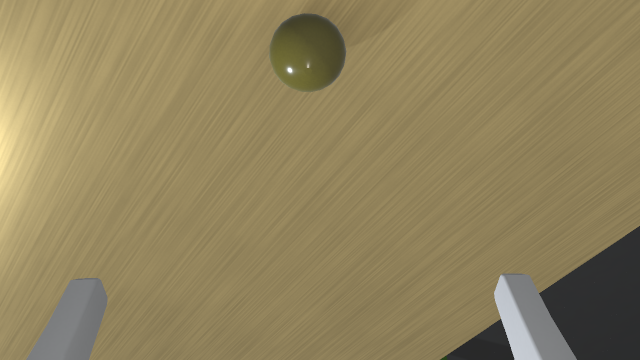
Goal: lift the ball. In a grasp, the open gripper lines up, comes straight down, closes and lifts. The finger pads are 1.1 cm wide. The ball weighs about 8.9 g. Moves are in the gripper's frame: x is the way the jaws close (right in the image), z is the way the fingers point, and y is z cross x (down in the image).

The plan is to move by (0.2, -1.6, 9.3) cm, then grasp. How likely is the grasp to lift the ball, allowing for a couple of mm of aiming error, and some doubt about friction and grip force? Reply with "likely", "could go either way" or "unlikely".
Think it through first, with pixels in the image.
Open fingertips: (173, 63) and (439, 64)
Their height above the table: 2.8 cm
Way in: clear.
The fingers overlap it by 0.2 cm from their tips.
They meet a corner or a slope.
That's too steep for friction to hold.
Answer: unlikely

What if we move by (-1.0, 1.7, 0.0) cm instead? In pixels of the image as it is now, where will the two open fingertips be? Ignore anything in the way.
(84, 330) and (449, 324)

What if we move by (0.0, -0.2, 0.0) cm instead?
(102, 284) and (498, 279)

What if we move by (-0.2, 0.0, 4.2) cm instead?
(135, 183) and (450, 181)
